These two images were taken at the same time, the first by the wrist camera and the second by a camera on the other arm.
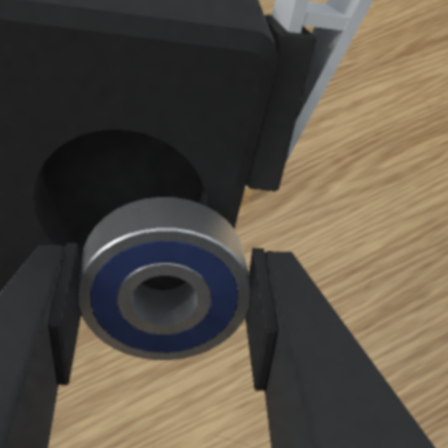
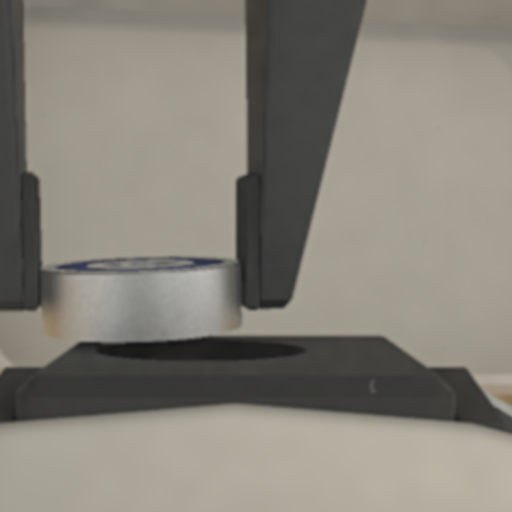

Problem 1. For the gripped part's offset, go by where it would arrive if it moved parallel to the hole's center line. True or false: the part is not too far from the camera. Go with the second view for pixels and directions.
False
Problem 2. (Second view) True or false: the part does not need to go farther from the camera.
True
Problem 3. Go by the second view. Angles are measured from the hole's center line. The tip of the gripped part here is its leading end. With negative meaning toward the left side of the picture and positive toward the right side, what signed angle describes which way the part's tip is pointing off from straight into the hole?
+1.8°
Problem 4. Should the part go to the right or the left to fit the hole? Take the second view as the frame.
It should go to the right.
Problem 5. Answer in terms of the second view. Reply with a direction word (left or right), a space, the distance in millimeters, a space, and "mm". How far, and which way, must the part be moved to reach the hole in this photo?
right 8.7 mm
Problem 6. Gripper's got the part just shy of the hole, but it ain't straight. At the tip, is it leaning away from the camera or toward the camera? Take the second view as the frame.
Away
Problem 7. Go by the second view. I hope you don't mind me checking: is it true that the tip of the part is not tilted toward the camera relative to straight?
Yes
